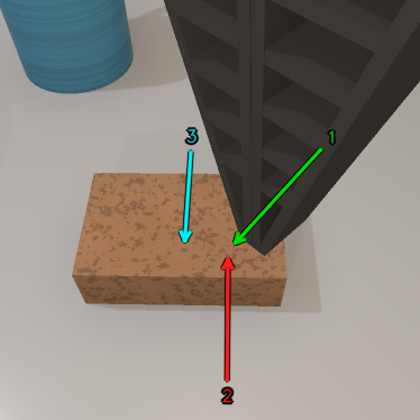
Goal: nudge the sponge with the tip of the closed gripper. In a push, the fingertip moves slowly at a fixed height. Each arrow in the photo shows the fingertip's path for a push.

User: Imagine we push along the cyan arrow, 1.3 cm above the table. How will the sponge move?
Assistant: It slides along with almost no turn.
